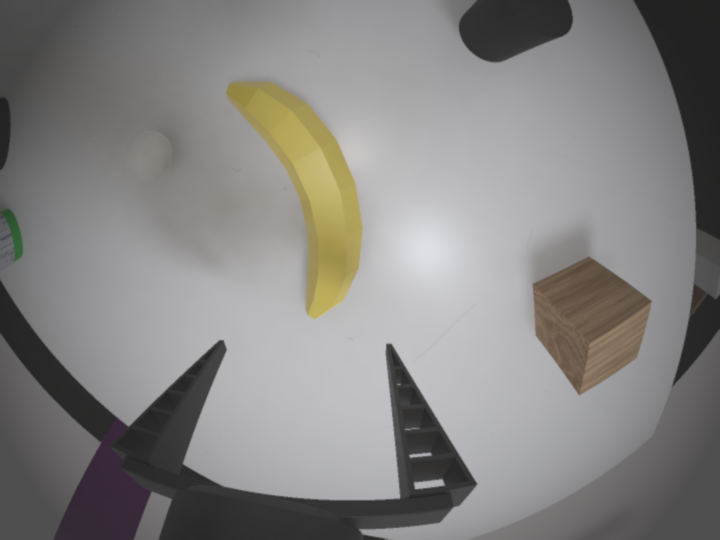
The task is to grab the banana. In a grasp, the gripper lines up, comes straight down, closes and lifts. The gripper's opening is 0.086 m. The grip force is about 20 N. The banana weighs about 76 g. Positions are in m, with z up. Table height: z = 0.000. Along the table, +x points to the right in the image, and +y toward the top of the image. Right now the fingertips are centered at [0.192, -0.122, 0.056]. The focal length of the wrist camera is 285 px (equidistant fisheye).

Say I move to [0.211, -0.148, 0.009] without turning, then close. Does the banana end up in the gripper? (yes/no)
no

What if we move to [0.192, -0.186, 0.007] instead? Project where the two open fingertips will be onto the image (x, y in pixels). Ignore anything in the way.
[267, 368] and [376, 370]
